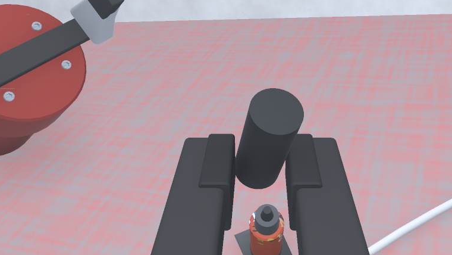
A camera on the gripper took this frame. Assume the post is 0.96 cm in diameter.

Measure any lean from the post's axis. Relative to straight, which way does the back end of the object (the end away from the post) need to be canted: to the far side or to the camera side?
Camera side

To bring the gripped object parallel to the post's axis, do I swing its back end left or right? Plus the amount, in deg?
Left, 9.5°

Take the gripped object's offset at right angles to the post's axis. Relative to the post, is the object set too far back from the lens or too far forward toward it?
Too far back from the lens, 1.8 mm.

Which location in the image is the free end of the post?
(267, 209)

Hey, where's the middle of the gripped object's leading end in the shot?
(256, 168)

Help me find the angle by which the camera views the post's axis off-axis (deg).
20.6°

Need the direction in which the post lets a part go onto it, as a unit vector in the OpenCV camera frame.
[-0.01, 0.56, 0.83]

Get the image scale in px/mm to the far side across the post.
2.7

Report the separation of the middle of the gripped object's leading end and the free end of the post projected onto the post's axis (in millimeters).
30.4 mm

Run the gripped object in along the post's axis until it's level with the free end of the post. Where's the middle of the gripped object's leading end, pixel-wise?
(257, 204)
